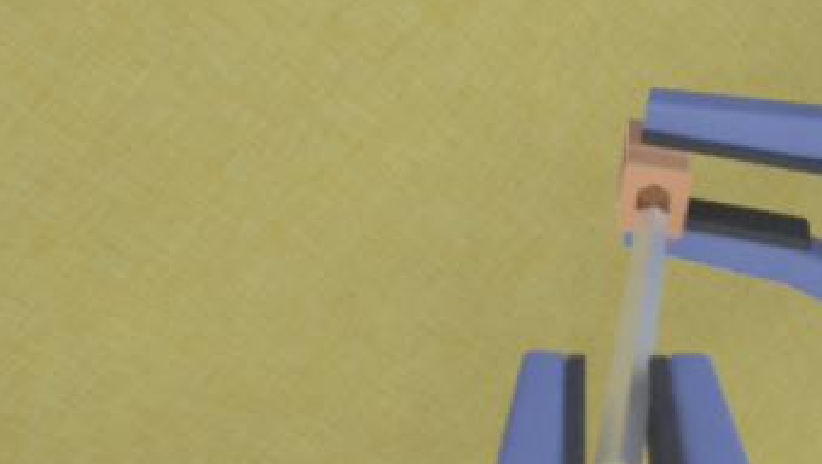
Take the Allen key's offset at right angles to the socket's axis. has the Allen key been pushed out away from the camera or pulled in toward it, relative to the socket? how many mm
pushed out away from the camera, 1.6 mm
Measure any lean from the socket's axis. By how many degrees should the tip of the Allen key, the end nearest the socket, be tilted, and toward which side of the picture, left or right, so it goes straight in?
4° to the left
